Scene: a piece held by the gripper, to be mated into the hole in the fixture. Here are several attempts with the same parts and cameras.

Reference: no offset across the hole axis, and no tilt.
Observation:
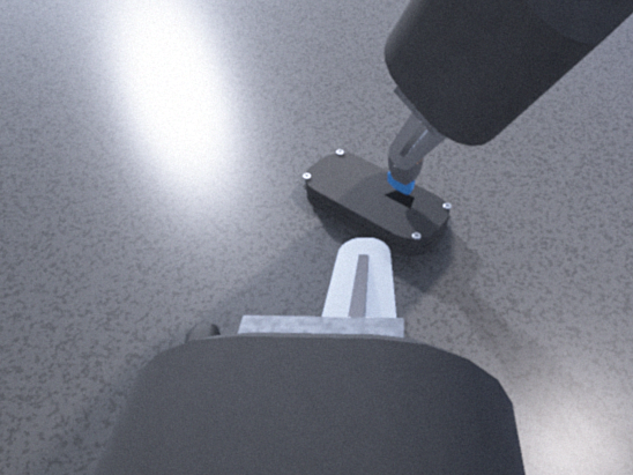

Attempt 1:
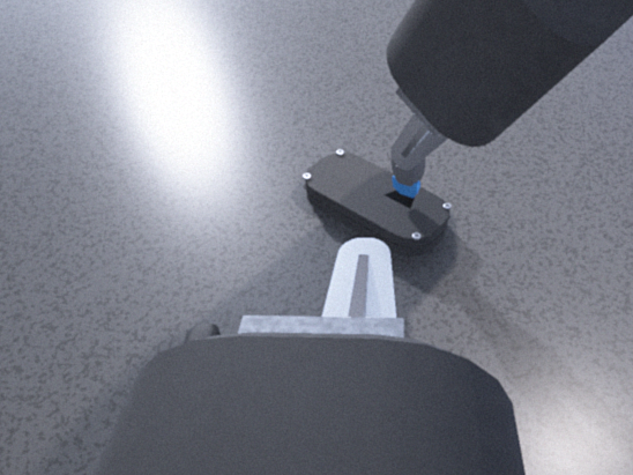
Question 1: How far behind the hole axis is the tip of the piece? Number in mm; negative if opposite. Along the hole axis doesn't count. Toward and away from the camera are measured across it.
-3
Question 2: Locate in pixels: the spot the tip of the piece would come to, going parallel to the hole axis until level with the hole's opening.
[407, 201]
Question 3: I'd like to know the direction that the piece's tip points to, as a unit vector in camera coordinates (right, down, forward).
[0.07, 0.77, 0.63]

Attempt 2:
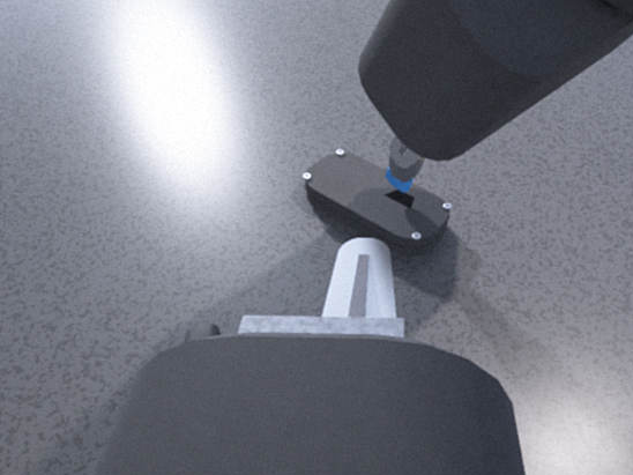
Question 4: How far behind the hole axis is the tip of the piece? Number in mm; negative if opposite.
1
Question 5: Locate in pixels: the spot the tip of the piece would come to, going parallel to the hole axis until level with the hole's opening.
[398, 195]
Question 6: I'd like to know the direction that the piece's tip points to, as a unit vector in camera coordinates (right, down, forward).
[-0.14, 0.64, 0.76]

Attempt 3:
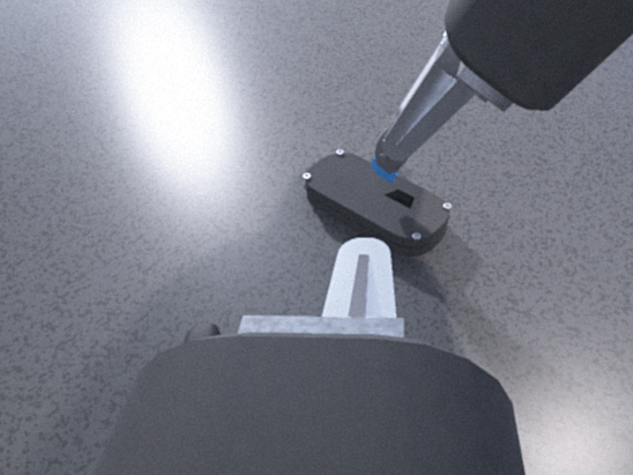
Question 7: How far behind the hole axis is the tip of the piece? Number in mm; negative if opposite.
4
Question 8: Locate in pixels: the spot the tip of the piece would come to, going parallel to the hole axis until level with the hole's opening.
[383, 191]
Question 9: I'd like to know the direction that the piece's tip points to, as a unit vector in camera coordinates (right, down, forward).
[-0.18, 0.52, 0.83]

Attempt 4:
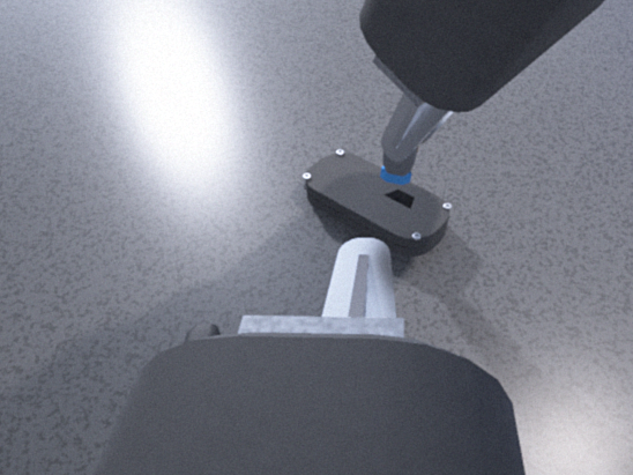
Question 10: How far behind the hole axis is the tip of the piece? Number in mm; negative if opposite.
-4
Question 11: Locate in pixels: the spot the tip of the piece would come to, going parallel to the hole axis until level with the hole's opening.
[393, 201]
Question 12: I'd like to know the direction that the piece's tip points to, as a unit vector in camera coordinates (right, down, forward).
[-0.08, 0.60, 0.80]

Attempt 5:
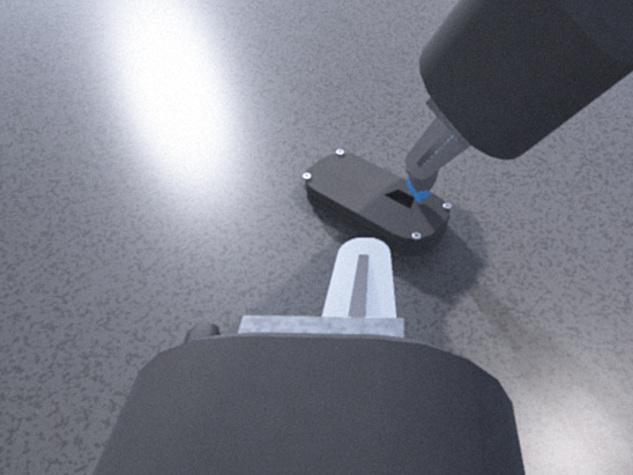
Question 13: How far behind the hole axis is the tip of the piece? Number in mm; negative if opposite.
-1
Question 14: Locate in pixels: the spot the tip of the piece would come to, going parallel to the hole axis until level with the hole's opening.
[417, 200]
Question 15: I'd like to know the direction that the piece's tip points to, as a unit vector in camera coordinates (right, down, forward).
[-0.04, 0.64, 0.77]
